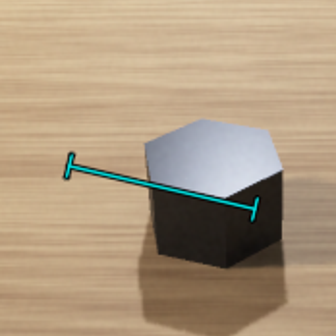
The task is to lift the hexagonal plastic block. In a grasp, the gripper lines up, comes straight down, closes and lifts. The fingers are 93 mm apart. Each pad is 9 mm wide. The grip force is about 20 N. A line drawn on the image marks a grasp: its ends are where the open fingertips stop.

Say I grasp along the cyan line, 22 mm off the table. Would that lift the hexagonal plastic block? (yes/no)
no
